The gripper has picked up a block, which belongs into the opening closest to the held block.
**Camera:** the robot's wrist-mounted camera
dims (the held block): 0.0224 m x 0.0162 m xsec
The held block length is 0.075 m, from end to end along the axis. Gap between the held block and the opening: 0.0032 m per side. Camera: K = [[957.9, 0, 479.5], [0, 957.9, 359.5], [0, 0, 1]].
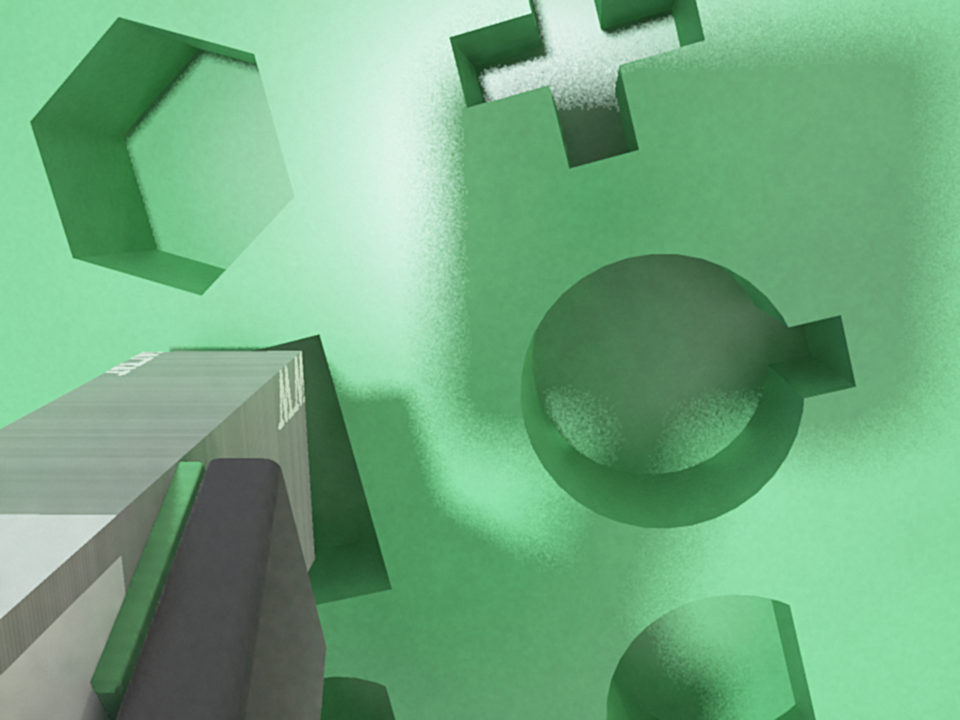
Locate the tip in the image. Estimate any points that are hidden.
(230, 457)
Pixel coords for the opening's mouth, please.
(258, 486)
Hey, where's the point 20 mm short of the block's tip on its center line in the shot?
(154, 535)
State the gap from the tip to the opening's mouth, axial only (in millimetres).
4
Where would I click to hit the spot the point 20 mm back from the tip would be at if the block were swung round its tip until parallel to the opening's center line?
(141, 519)
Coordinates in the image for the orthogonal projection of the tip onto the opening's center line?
(244, 498)
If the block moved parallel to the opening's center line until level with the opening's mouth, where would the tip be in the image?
(245, 446)
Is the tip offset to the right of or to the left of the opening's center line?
Left
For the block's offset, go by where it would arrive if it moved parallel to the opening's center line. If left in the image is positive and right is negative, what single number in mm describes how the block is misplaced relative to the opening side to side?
+1 mm
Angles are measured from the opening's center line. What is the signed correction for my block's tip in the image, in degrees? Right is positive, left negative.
3°
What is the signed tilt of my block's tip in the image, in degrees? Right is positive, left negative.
-3°
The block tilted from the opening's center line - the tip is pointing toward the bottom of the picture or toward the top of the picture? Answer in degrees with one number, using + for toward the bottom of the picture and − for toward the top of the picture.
-4
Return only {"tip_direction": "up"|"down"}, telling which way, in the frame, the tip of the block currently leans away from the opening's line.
{"tip_direction": "up"}
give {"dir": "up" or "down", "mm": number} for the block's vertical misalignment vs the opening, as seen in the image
{"dir": "up", "mm": 4}
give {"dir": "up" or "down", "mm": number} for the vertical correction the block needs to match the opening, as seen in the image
{"dir": "down", "mm": 4}
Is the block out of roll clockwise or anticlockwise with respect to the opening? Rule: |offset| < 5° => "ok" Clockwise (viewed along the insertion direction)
Clockwise
